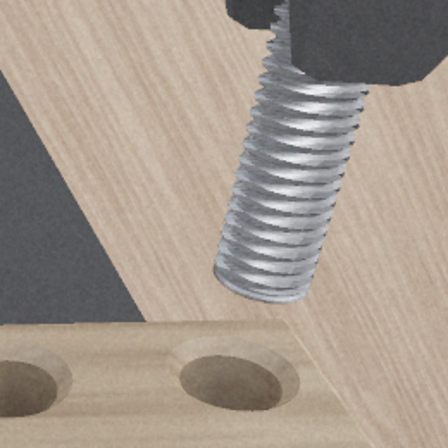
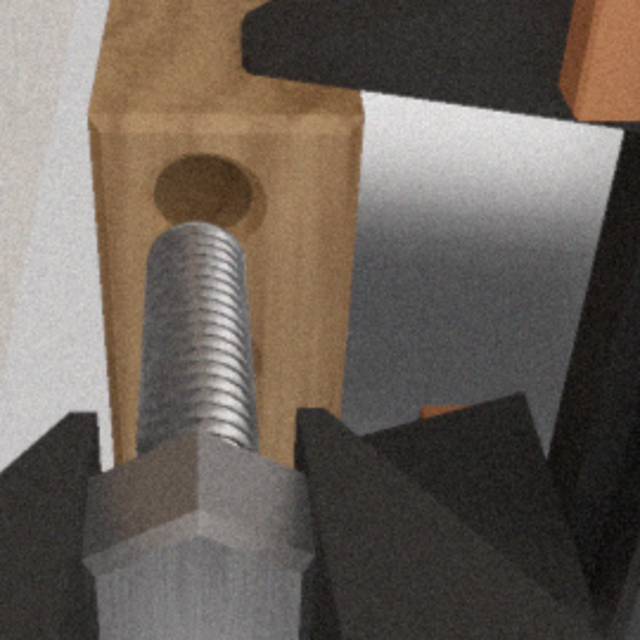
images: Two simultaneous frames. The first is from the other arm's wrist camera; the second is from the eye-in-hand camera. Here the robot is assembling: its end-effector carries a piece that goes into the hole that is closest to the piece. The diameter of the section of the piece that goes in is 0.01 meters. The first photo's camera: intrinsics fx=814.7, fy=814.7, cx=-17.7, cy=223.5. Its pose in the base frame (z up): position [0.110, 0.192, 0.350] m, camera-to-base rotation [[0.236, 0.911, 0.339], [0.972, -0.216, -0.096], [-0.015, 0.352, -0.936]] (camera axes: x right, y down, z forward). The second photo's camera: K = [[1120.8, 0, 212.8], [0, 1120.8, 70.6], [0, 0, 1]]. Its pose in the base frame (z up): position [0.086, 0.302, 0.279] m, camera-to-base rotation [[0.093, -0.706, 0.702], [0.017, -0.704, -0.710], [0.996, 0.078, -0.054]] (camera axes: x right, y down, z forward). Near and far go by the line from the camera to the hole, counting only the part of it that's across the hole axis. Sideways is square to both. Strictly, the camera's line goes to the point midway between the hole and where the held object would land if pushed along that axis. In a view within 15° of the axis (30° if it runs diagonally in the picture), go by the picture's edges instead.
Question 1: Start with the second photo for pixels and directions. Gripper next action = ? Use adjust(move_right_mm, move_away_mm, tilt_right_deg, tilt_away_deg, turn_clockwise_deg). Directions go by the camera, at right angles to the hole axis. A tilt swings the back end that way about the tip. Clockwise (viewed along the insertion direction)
adjust(0.5, 1.7, -2, 5, 0)
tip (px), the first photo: (259, 280)
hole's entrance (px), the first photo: (231, 371)
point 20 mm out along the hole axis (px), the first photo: (255, 201)
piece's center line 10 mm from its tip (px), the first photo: (283, 192)
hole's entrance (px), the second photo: (202, 204)
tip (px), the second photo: (195, 260)
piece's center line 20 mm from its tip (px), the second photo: (197, 405)
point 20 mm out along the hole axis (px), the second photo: (196, 340)
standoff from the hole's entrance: 10.9 mm
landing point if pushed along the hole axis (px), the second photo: (198, 191)
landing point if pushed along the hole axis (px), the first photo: (246, 368)
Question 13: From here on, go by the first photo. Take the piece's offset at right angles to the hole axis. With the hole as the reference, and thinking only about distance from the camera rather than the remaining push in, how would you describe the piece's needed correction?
Closer to the camera
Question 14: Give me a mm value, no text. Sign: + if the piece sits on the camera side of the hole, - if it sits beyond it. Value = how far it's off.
-1.0
